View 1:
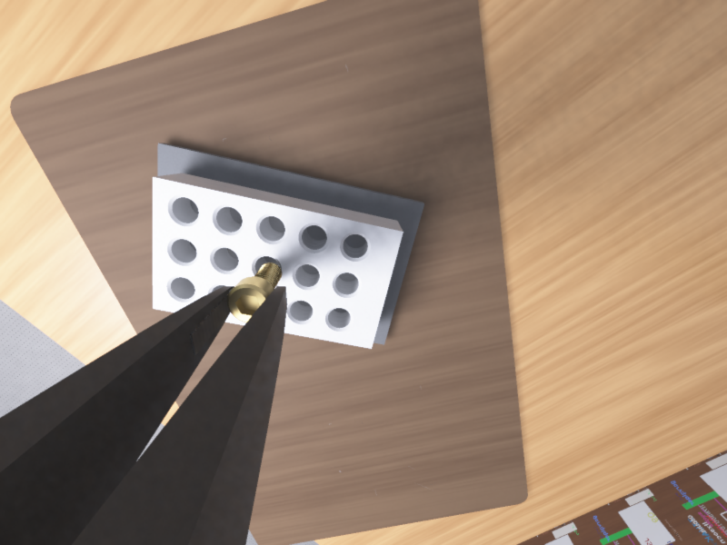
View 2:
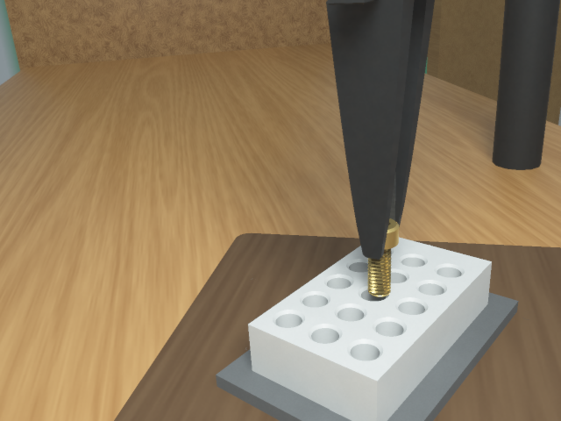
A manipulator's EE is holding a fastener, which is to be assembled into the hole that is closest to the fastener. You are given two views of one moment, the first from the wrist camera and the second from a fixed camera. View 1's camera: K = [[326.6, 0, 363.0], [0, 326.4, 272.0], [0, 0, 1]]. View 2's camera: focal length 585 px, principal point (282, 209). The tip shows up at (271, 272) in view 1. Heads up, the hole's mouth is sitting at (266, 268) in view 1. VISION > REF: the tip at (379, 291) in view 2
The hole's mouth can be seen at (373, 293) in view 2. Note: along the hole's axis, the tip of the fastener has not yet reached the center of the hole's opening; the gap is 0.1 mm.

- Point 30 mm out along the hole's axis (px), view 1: (248, 291)
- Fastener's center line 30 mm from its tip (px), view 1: (254, 296)
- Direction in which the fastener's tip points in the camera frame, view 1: [-0.01, -0.35, 0.94]
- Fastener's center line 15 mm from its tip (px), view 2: (379, 266)
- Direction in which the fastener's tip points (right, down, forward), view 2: [0.05, 0.92, 0.39]
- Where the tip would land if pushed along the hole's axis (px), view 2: (379, 291)
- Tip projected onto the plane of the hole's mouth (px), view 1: (271, 272)

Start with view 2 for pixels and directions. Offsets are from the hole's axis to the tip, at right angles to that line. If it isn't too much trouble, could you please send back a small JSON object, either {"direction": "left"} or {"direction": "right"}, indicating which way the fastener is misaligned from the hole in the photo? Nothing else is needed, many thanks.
{"direction": "right"}

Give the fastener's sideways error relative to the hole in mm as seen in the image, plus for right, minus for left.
+3 mm

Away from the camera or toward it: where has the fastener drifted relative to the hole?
Away from it

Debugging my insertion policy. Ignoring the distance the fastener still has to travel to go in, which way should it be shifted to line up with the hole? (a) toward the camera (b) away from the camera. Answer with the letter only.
a

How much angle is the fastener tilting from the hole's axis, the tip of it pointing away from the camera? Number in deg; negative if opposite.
0

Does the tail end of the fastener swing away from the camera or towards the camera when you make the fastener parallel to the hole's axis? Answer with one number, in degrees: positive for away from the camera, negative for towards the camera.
0
